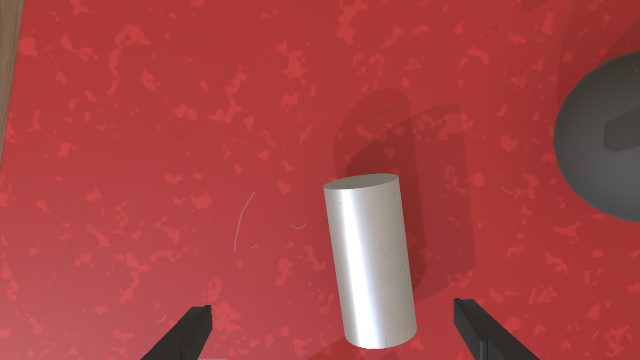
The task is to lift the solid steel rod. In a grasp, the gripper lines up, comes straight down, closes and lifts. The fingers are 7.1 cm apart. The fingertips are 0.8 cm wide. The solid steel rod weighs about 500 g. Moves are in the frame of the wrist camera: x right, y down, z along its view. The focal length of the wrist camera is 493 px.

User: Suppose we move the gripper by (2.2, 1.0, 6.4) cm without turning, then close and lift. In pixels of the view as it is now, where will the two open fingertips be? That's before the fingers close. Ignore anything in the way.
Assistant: (295, 298) and (463, 294)

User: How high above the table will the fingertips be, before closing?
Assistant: 3.6 cm

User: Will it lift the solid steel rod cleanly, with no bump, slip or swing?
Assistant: No
